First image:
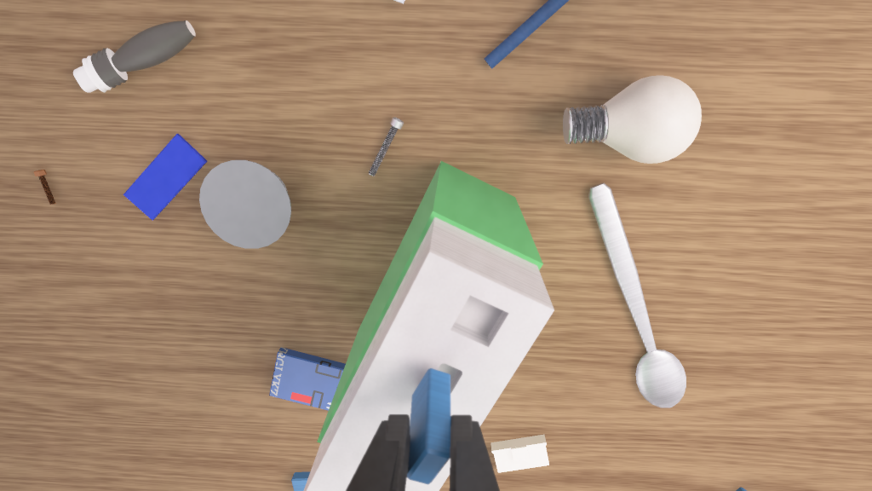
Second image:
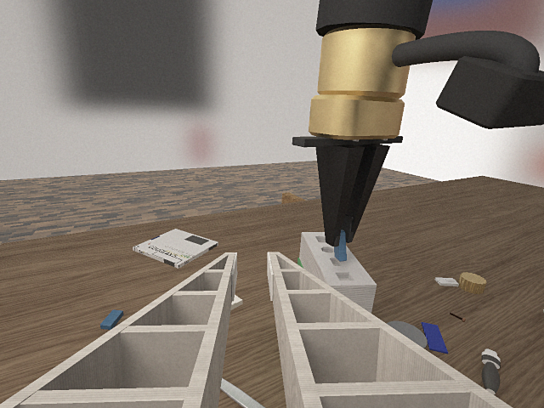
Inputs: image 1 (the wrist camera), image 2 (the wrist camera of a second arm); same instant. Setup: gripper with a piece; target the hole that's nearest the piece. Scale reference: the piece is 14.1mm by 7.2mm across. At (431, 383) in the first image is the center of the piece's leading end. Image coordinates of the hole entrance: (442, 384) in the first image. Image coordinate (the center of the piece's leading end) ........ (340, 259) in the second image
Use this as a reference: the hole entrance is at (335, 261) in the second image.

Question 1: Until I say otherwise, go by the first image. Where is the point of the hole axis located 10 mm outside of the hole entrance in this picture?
(441, 405)
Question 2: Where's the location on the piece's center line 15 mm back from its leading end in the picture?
(429, 426)
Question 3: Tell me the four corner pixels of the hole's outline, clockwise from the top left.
(441, 362), (464, 371), (443, 406), (421, 397)
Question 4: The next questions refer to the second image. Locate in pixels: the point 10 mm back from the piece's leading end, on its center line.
(340, 248)
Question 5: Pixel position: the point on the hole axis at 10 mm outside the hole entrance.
(336, 252)
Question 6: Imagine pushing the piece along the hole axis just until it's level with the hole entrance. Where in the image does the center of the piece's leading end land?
(340, 262)
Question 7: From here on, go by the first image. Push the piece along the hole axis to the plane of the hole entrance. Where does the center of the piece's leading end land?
(431, 377)
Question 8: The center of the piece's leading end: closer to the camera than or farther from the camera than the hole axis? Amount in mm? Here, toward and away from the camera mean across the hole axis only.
2.4 mm closer
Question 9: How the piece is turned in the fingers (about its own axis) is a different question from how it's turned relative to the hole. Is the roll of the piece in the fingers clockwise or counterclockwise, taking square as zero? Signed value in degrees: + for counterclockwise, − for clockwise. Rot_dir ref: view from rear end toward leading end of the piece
-26
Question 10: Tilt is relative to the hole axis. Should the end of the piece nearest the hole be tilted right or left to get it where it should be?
right
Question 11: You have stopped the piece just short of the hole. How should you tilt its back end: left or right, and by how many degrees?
Left, 2°
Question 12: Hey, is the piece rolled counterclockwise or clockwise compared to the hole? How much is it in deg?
2° counterclockwise
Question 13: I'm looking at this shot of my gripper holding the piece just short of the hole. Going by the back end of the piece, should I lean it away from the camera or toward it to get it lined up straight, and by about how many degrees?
Toward the camera, 13°
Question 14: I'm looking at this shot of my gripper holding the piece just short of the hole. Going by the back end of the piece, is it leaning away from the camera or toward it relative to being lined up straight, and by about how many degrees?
Away from the camera, 13°
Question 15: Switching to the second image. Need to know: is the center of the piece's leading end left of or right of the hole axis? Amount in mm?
4.2 mm right
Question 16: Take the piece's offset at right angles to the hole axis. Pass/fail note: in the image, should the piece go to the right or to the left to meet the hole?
To the left
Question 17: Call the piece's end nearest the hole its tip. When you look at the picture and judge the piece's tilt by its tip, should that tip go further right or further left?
The tip should go further left.
